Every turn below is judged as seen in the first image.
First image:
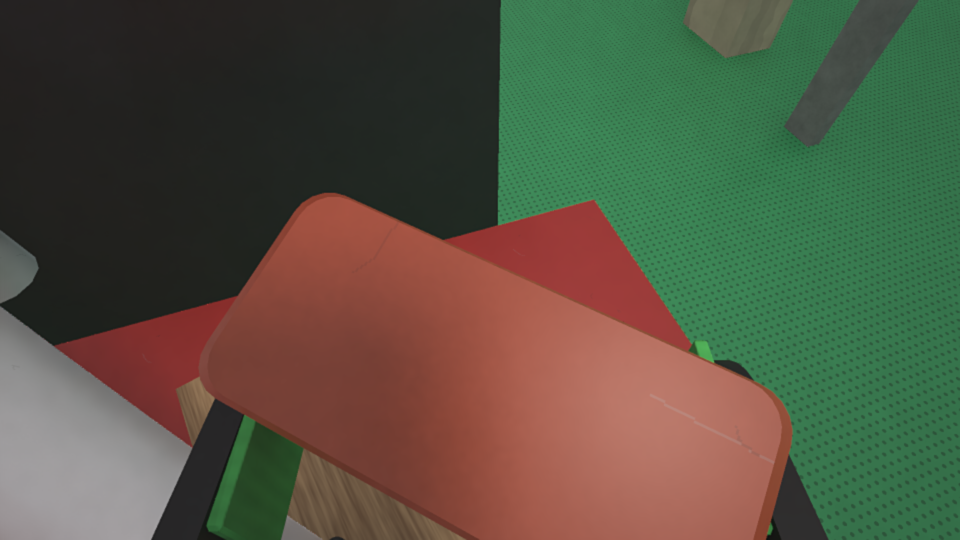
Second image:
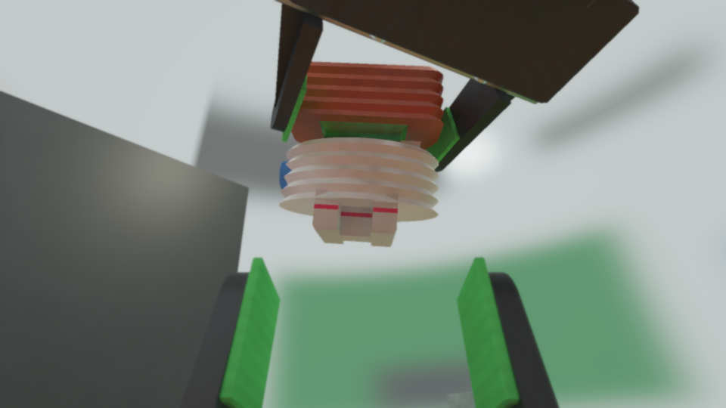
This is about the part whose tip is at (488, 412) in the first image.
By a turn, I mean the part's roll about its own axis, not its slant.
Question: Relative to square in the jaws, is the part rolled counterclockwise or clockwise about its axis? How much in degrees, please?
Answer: 26.0 deg clockwise

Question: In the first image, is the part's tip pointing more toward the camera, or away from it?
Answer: away
